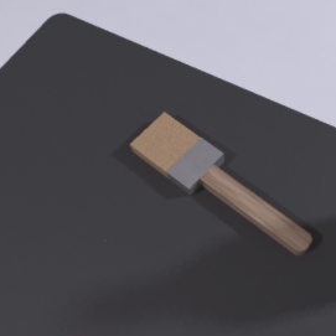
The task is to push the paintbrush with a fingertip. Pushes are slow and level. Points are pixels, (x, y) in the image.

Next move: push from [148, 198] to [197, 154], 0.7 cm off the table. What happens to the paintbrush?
It slides, and turns clockwise by about 20° (seen from above).
